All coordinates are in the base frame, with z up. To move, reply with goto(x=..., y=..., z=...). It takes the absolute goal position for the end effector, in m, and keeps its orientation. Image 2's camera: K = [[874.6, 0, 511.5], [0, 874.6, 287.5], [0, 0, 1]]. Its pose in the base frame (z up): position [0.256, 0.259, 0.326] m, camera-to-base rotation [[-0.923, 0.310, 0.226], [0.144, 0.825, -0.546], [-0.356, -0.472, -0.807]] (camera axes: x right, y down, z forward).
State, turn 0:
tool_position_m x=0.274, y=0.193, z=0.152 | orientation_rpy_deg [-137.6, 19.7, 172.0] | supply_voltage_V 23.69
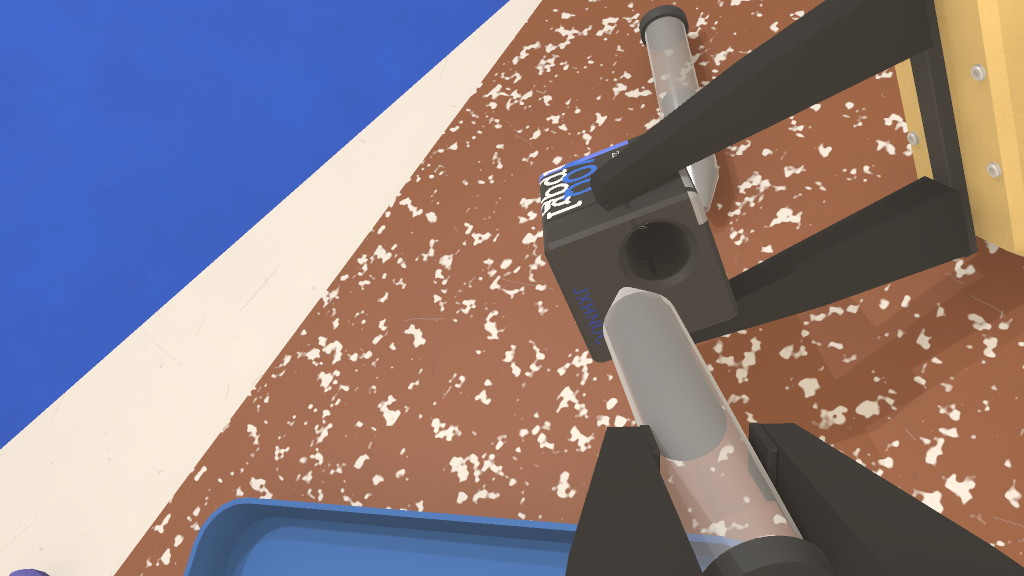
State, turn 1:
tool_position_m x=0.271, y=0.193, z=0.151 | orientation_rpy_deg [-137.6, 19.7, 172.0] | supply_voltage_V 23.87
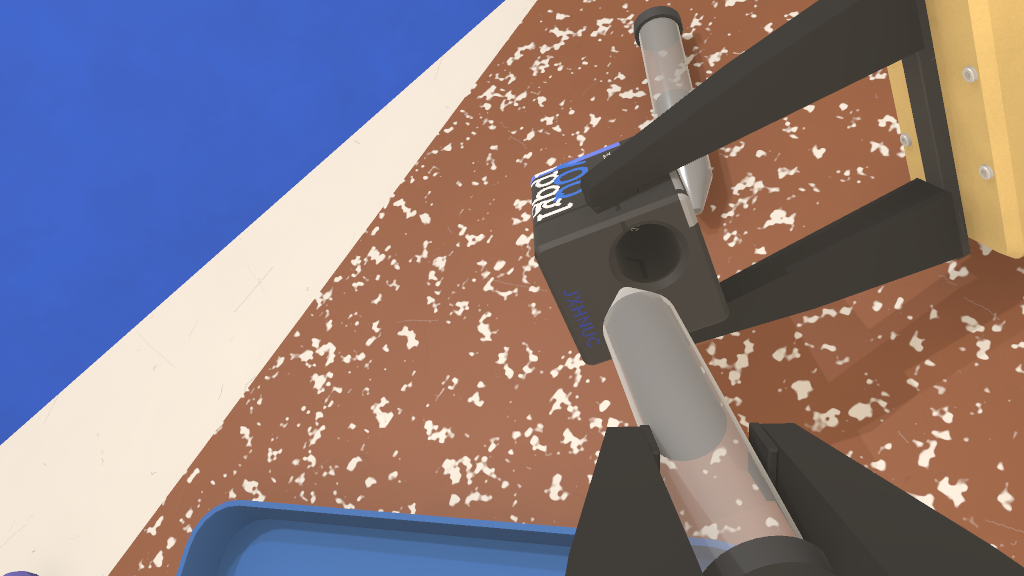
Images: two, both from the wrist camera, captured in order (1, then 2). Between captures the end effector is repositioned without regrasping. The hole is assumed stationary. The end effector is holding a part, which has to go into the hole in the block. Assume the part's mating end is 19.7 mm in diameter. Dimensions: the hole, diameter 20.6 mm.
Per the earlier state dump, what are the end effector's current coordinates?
x=0.271, y=0.193, z=0.151

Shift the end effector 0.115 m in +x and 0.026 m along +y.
goto(x=0.386, y=0.219, z=0.151)
